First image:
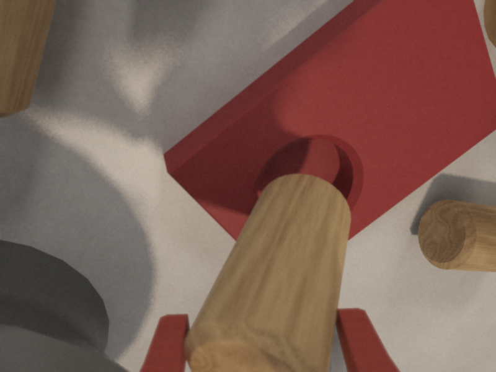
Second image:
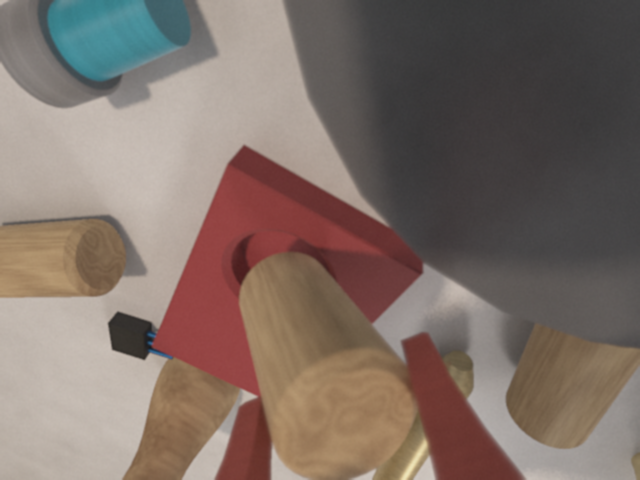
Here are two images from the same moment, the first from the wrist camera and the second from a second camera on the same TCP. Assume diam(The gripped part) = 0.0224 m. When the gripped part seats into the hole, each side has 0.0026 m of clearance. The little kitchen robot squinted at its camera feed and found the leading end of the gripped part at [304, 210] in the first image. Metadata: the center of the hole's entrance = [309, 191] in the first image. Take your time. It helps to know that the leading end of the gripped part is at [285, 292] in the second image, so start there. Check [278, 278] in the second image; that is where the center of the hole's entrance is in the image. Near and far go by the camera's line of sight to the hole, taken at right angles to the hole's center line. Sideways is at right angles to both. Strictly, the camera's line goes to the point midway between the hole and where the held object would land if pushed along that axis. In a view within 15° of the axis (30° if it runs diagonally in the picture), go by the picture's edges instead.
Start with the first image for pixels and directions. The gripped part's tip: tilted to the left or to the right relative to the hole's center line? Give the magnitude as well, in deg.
28° right
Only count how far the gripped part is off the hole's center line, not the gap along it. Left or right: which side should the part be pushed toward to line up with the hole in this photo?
right
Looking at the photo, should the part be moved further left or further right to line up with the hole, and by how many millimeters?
Further right, 4 mm
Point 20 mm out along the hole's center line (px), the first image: [346, 233]
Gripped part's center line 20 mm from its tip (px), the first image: [286, 265]
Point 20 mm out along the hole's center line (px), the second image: [254, 336]
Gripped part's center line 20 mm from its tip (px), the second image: [306, 333]
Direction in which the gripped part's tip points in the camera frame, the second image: [-0.29, -0.29, 0.91]
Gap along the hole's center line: 8 mm
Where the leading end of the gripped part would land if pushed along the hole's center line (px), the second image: [292, 272]
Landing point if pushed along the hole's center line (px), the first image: [292, 195]
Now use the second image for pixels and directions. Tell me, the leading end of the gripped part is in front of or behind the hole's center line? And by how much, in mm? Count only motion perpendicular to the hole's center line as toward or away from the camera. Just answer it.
4 mm in front
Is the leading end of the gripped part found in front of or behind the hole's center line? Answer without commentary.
In front
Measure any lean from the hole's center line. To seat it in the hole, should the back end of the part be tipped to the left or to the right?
left
